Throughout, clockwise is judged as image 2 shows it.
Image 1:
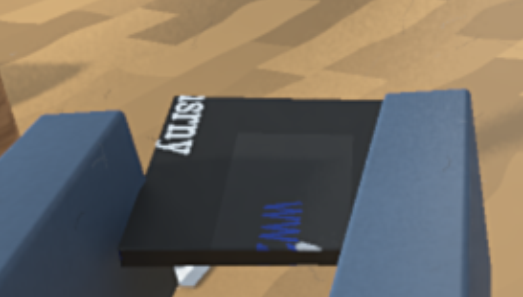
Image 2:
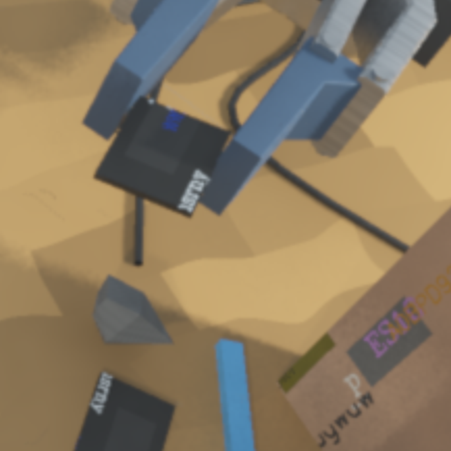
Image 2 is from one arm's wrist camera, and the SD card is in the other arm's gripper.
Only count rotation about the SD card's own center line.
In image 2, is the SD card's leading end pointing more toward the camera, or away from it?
Toward
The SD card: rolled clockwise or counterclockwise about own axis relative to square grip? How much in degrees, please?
9° counterclockwise
